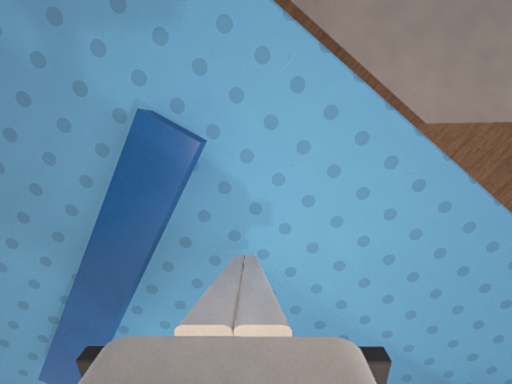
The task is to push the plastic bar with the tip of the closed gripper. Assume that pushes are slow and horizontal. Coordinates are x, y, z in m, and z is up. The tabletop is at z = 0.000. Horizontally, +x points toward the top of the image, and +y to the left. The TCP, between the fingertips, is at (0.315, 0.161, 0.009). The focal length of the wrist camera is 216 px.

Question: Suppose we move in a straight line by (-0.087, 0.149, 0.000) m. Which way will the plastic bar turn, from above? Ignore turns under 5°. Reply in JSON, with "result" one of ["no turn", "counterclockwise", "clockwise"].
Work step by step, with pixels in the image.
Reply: The push goes from (245, 257) to (61, 350).
In the image, it goes mostly left.
The center of mass is at (111, 275).
The push's line passes below the center of mass.
Pushing left, below the center of mass, turns it clockwise.
Answer: {"result": "clockwise"}

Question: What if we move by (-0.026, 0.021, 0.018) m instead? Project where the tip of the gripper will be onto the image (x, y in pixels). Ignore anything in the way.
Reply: (211, 309)

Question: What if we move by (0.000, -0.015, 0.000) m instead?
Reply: (266, 257)
